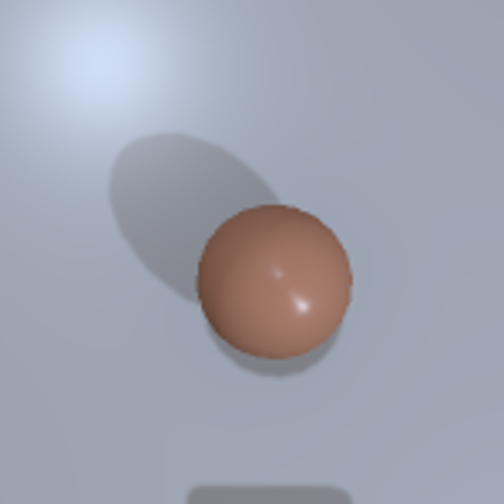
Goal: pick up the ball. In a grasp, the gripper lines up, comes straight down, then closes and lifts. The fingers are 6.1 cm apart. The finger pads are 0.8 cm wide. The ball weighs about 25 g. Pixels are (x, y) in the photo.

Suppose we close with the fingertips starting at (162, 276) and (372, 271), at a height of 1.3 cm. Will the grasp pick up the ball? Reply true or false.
true
